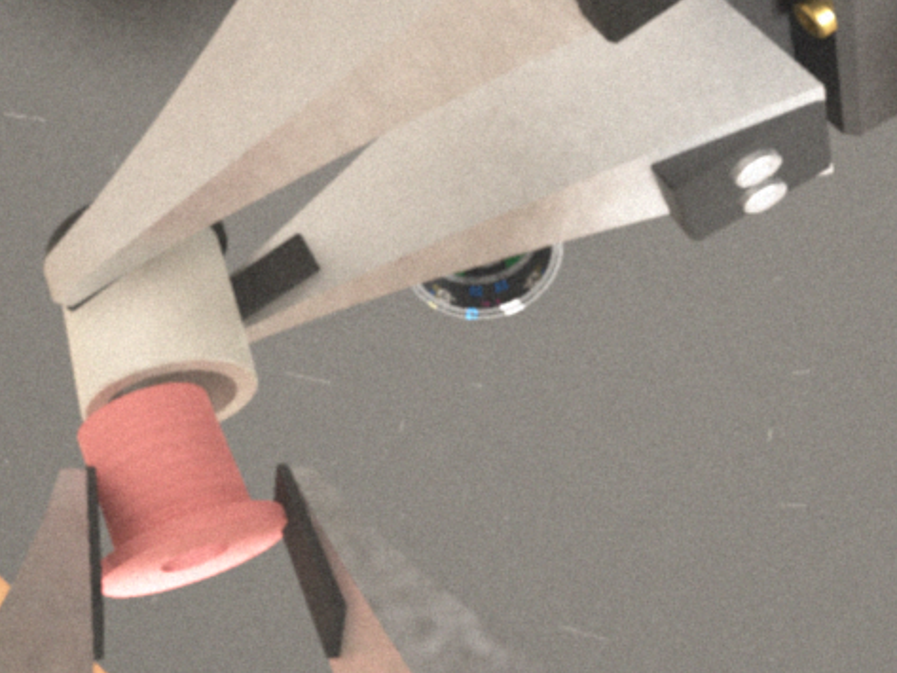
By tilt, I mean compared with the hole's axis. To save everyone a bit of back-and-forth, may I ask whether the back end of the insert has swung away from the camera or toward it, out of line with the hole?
Away
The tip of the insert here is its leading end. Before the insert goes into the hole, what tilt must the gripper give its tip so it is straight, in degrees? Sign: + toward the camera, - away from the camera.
-1.8°
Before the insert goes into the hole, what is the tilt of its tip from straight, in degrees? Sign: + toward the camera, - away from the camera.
+1.8°
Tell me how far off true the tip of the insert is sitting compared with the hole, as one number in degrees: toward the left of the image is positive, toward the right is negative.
8.0°
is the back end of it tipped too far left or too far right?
right
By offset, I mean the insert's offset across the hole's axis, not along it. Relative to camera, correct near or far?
Far
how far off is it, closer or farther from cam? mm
closer, 2 mm
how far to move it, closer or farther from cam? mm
farther, 2 mm
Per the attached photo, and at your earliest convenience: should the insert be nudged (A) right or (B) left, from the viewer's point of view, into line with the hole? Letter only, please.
A
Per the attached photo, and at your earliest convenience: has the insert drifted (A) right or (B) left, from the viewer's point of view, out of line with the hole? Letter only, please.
B
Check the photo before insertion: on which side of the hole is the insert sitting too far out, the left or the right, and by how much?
The left, 4 mm
